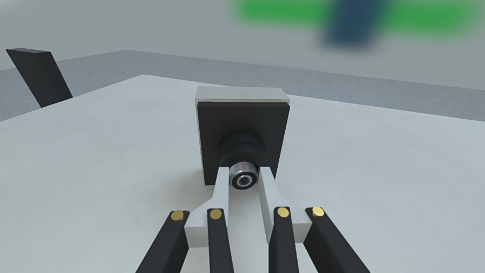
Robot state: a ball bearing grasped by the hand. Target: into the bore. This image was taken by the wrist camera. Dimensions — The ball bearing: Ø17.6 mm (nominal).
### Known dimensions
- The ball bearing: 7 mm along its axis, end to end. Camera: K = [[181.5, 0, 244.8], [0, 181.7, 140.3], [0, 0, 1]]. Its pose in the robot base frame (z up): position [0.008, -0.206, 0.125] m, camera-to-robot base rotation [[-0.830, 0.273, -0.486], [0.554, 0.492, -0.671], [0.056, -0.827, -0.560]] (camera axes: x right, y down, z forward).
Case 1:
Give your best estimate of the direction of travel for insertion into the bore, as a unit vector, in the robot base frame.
[-0.45, -0.89, 0.00]

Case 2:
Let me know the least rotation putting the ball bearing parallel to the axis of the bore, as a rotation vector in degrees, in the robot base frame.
[1, 0, -6]

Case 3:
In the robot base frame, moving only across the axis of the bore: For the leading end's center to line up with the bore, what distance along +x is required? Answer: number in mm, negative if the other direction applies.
-1.7

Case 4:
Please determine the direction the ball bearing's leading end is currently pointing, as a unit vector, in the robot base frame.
[-0.36, -0.93, 0.01]

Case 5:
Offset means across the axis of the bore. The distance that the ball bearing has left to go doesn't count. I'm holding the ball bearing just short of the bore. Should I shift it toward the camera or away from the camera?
I should shift it away from the camera.

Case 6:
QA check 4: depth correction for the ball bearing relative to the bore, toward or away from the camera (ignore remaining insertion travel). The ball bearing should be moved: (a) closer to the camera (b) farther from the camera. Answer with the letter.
b

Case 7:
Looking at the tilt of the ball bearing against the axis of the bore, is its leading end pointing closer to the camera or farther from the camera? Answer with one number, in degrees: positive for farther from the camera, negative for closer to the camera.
-1

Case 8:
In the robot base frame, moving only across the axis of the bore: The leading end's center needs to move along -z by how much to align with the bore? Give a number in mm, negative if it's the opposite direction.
2.9

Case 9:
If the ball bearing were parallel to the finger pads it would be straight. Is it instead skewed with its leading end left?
Yes

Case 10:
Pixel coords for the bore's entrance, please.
x=244, y=170

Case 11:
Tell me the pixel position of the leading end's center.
x=242, y=172

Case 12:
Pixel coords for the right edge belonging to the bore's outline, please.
x=258, y=168

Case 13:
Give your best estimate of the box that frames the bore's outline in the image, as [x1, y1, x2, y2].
[229, 159, 258, 180]

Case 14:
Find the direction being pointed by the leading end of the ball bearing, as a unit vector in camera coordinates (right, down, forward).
[-0.22, -0.57, 0.80]

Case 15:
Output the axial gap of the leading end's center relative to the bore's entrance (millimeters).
4.7

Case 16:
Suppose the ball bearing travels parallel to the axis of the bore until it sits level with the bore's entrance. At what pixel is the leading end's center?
x=241, y=167

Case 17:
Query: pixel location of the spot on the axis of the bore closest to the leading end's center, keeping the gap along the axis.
x=244, y=175

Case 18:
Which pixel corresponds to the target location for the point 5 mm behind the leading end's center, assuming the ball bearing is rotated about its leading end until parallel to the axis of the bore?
x=242, y=178

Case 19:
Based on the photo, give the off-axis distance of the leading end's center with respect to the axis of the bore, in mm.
3.4
